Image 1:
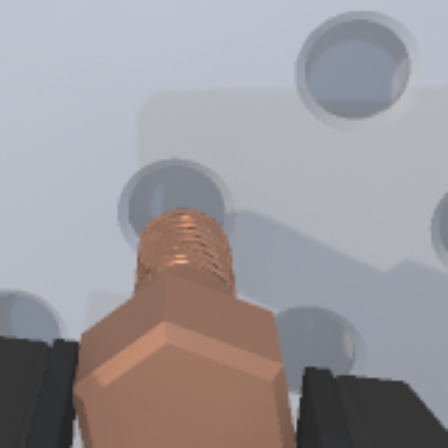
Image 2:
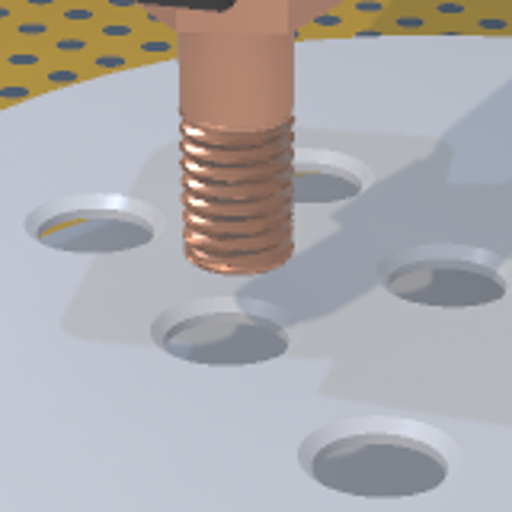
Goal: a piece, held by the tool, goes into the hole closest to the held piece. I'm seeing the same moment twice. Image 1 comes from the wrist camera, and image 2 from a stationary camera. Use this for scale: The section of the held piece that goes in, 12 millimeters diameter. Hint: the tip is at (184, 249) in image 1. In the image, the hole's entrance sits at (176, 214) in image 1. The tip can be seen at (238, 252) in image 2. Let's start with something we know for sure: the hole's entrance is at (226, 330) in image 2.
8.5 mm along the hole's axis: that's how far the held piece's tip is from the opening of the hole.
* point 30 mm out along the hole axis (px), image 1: (174, 330)
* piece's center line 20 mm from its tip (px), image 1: (184, 333)
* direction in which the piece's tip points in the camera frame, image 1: [0.11, -0.23, 0.97]
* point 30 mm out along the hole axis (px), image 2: (222, 57)
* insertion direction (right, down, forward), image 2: [-0.03, 0.82, 0.57]
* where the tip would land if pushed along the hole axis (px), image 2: (239, 326)
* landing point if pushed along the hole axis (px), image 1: (184, 222)

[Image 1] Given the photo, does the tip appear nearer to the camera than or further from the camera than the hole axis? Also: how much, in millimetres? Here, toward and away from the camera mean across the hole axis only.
1.1 mm further

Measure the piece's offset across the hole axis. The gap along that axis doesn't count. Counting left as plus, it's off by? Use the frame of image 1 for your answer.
-1.1 mm

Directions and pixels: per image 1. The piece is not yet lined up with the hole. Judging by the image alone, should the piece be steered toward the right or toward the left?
Toward the left
